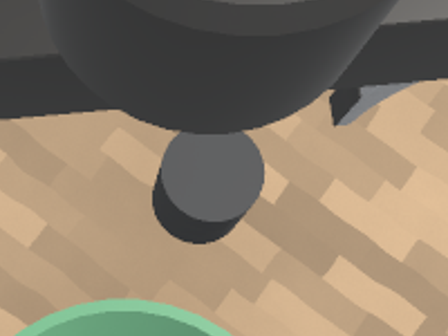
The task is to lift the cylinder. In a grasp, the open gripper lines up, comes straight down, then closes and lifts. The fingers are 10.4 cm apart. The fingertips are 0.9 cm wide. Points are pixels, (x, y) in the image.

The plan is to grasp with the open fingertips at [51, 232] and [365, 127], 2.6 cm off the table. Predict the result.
It's held firmly, and lifts cleanly.
